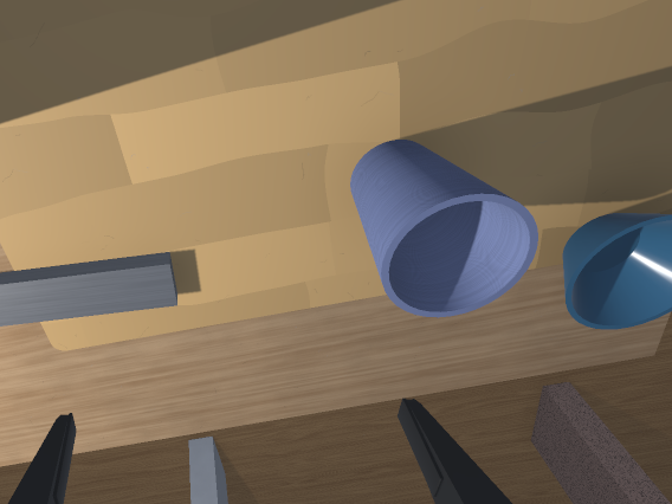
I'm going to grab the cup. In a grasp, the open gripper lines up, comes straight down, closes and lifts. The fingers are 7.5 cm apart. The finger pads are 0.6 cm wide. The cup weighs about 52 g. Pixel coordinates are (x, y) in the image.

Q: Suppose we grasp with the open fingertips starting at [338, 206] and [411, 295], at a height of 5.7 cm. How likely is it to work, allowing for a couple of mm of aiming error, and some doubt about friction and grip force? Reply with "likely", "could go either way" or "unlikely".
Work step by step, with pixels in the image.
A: Way in: clear.
The fingers overlap it by 2.6 cm from their tips.
They meet a corner or a slope.
That's too steep for friction to hold.
Answer: unlikely
